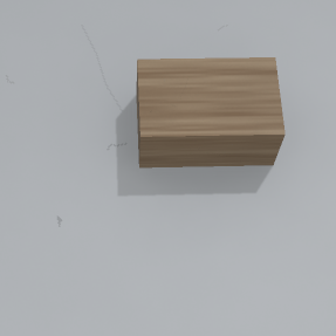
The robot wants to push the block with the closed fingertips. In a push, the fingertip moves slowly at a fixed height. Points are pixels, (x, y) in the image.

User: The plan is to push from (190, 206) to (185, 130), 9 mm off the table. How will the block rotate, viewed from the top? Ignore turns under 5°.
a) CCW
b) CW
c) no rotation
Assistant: b

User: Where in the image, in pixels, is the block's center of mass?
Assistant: (206, 113)
